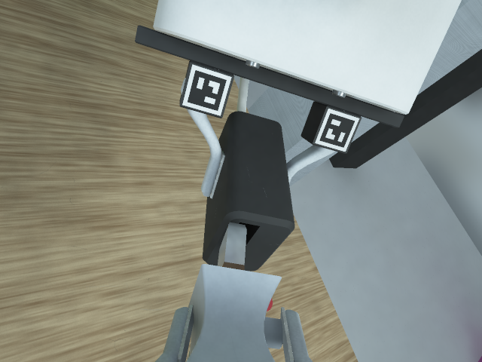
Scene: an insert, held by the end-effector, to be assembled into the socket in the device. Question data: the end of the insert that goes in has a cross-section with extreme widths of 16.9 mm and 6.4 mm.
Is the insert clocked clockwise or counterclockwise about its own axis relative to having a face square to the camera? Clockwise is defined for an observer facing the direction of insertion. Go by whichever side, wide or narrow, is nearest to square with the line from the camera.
clockwise
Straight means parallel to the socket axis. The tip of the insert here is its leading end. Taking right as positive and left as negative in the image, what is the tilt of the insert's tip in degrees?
4°
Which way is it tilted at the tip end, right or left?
right
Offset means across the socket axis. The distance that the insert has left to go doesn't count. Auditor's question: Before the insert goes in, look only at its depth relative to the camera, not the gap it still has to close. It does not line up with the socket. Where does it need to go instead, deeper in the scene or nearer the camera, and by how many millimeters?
Deeper in the scene, 4 mm
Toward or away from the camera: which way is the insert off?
Toward the camera
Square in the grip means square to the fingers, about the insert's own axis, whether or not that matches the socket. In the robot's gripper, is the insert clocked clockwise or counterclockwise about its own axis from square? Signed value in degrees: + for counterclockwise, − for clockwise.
-12
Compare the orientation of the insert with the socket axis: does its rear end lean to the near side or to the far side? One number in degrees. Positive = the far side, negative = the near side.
1
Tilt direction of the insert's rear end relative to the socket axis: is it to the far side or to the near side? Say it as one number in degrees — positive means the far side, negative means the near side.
1
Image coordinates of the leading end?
[233, 233]
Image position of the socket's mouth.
[241, 236]
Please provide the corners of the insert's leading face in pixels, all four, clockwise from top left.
[229, 222], [244, 224], [236, 244], [222, 241]
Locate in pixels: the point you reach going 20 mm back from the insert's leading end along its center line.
[227, 288]
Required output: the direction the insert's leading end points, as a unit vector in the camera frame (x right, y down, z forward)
[0.07, -0.76, 0.64]
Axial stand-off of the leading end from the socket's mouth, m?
0.001 m
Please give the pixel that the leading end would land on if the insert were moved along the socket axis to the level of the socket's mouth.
[233, 230]
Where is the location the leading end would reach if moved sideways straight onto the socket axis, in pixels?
[241, 240]
